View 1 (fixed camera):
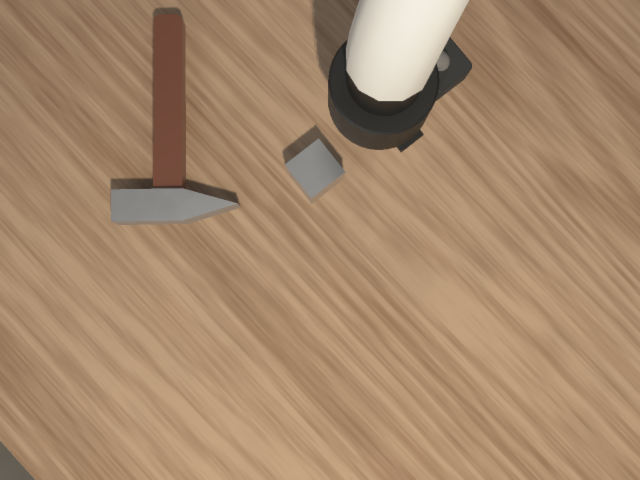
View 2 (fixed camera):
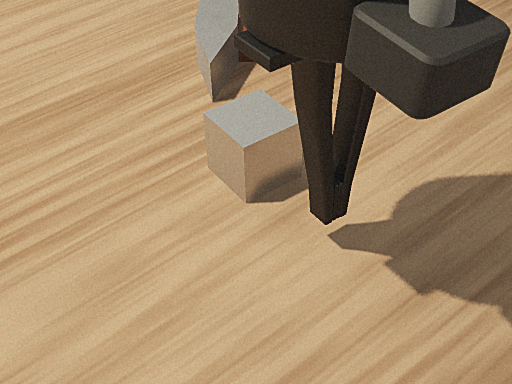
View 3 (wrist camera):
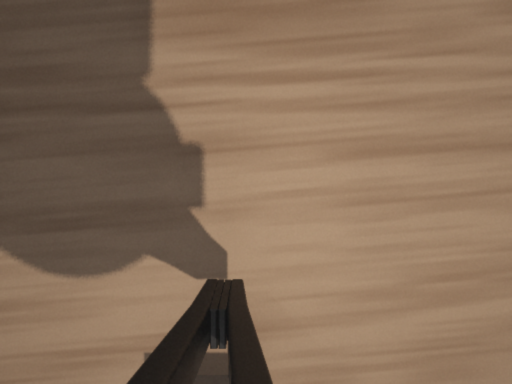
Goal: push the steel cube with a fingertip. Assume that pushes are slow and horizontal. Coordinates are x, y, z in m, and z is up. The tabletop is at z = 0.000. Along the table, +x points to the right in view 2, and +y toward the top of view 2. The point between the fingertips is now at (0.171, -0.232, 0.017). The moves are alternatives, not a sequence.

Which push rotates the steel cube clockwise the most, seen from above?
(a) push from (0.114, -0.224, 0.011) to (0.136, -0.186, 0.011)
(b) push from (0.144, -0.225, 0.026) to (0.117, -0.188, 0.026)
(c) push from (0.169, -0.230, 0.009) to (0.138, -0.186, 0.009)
(b)

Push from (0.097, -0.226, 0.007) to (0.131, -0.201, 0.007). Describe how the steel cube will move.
It slides, and turns counterclockwise by about 20° (seen from above).

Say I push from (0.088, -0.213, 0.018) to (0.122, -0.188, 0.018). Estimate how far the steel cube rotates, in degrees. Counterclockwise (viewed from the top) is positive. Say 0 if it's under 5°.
0

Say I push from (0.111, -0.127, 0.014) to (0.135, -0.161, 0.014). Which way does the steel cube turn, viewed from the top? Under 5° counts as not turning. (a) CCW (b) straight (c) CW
c

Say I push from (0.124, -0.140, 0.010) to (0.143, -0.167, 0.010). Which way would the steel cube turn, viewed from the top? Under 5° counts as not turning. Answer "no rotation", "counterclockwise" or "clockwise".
clockwise

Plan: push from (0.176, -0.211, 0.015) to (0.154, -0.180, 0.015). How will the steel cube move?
It slides, and turns counterclockwise by about 15° (seen from above).
